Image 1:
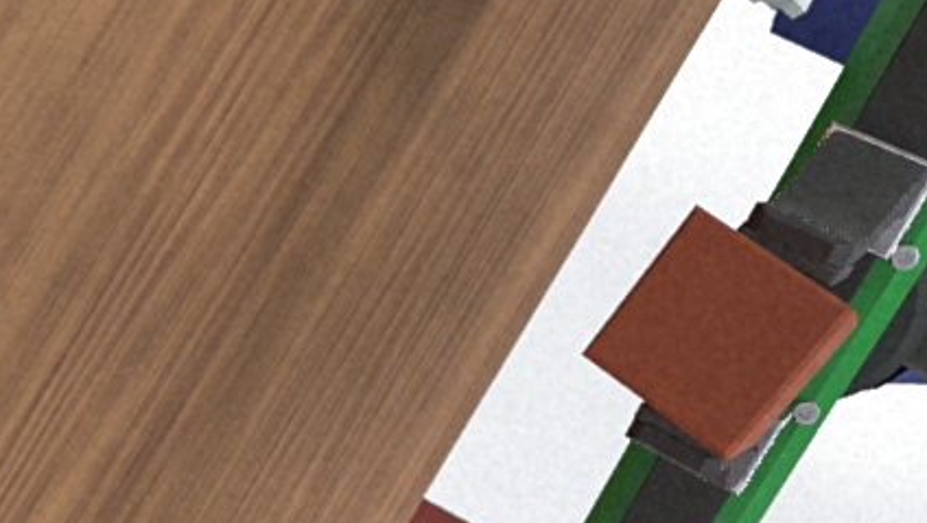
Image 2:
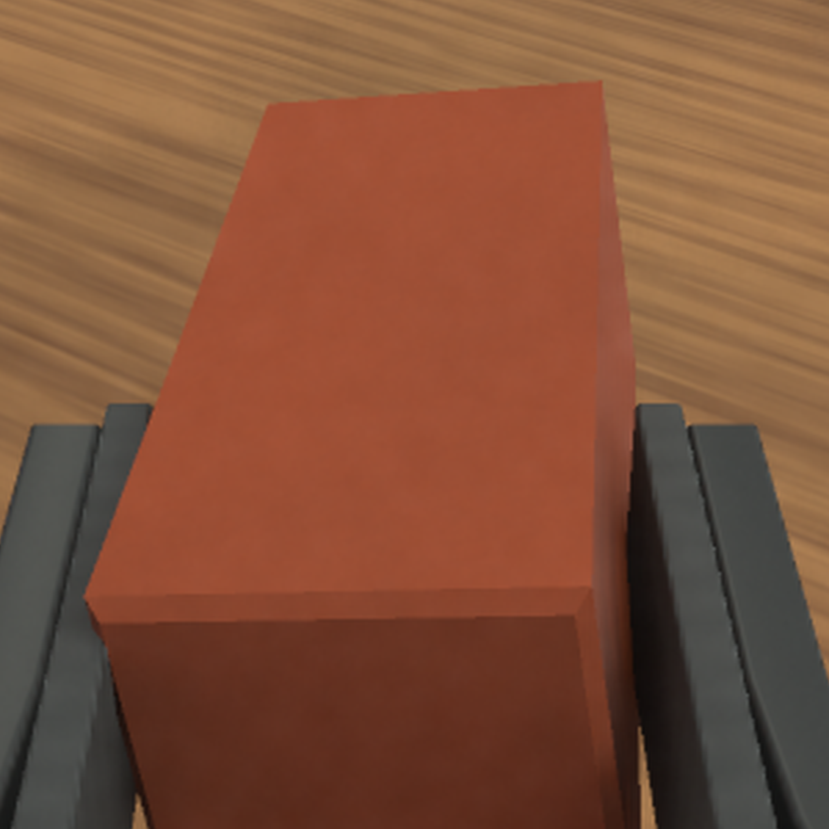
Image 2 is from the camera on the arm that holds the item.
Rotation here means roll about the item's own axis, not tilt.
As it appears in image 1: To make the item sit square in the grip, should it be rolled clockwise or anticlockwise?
Anticlockwise

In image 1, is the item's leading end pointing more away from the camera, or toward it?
Toward

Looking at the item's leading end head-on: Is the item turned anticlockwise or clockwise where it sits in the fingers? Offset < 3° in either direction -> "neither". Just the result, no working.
Clockwise

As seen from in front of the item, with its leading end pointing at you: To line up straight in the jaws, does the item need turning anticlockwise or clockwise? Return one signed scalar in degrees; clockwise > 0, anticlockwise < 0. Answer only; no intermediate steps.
-8
